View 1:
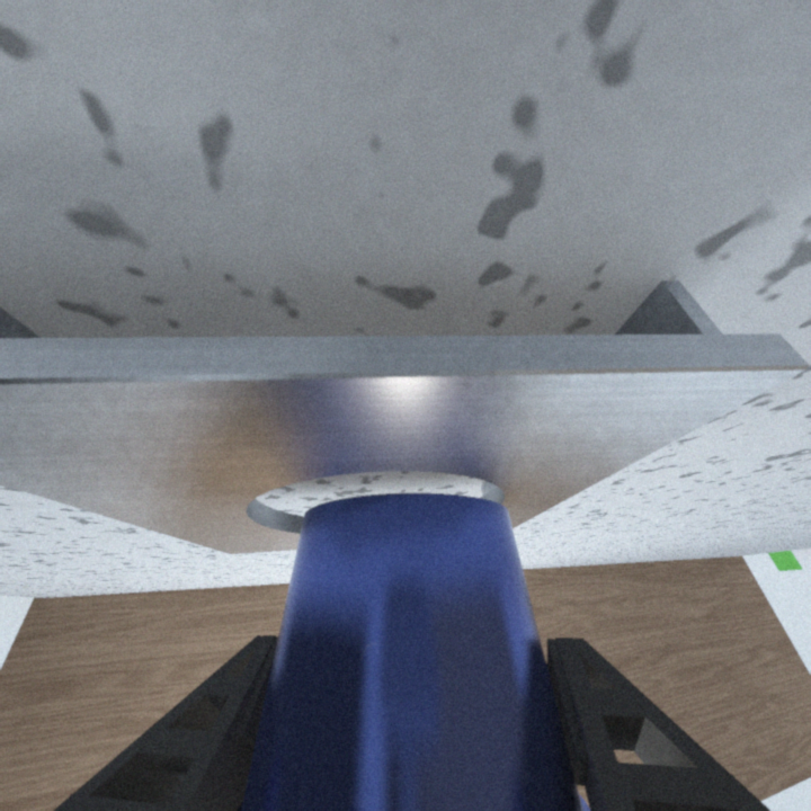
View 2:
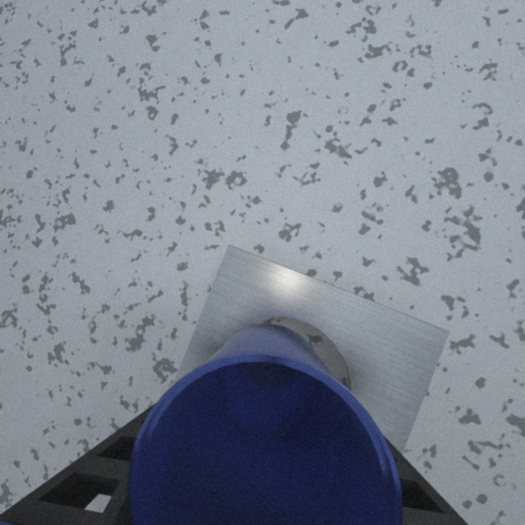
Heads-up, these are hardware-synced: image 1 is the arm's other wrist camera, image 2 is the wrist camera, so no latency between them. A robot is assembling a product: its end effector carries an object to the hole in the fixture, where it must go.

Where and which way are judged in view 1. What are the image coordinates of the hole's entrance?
[380, 514]
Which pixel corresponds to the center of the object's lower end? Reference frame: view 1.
[406, 519]
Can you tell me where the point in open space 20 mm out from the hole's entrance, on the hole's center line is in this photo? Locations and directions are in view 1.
[382, 603]
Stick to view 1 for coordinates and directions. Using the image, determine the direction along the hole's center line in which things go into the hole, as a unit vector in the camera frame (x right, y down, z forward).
[-0.07, -0.85, 0.52]
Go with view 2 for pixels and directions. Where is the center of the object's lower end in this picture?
[268, 379]
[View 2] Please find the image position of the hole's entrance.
[281, 384]
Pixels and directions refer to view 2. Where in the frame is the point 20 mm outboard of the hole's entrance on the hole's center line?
[279, 413]
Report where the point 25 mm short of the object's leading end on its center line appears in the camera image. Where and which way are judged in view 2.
[264, 415]
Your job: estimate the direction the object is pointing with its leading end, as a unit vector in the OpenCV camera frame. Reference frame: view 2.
[0.07, 0.06, 1.00]
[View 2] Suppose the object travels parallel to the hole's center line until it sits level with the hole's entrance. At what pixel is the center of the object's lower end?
[268, 377]
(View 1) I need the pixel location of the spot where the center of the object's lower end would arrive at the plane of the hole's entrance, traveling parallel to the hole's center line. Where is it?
[405, 513]
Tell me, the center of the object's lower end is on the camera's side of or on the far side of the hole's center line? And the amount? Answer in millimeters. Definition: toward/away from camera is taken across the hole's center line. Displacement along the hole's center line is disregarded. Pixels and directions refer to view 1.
0.8 mm to the far side
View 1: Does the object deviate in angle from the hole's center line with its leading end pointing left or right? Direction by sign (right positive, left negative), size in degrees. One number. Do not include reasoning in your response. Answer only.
3
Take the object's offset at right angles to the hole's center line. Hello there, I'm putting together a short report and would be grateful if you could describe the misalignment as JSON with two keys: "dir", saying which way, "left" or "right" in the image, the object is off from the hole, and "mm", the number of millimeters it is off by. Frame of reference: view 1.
{"dir": "right", "mm": 6.7}
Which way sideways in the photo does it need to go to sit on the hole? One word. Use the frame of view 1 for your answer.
left
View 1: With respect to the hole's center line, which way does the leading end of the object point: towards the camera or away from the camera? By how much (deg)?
1° towards
